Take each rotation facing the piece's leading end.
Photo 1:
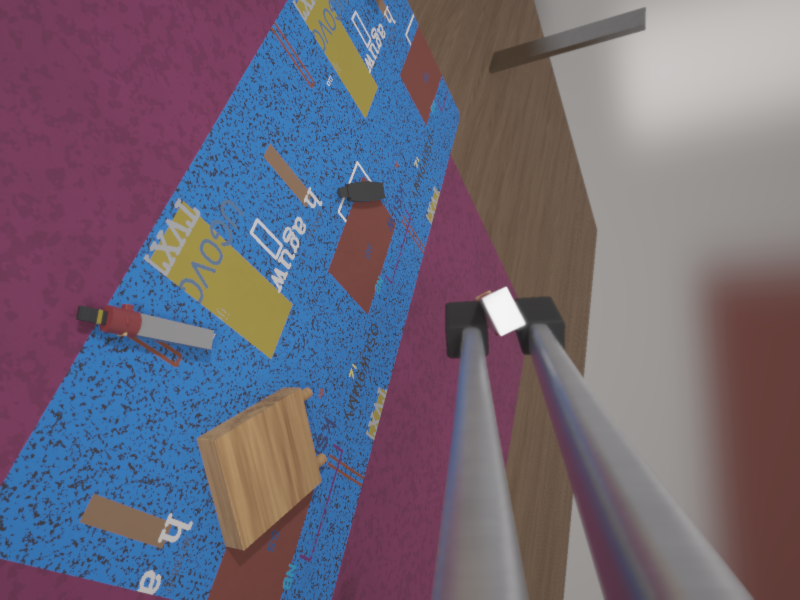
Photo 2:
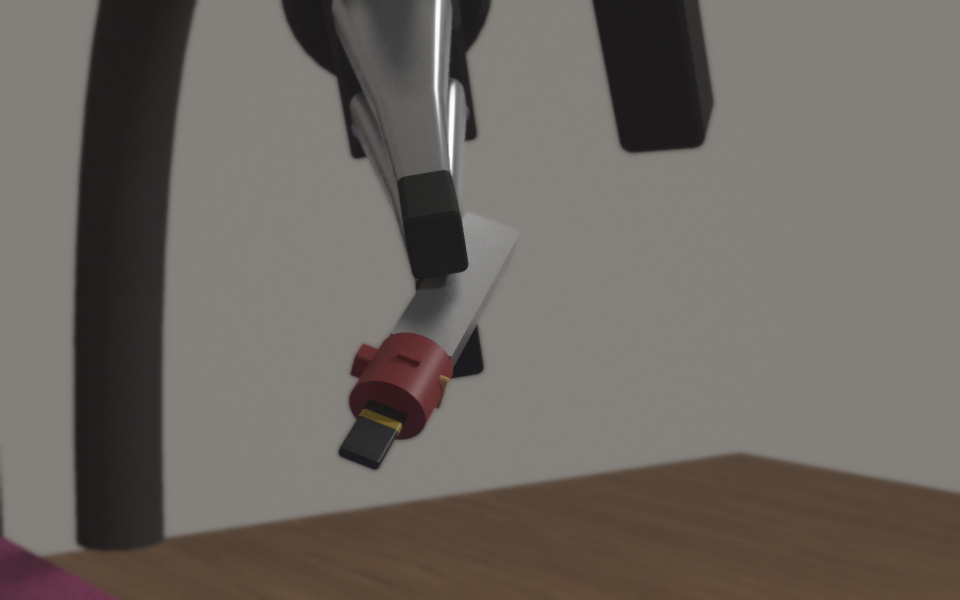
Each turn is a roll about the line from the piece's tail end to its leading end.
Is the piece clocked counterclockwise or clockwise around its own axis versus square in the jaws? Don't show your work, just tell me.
Clockwise
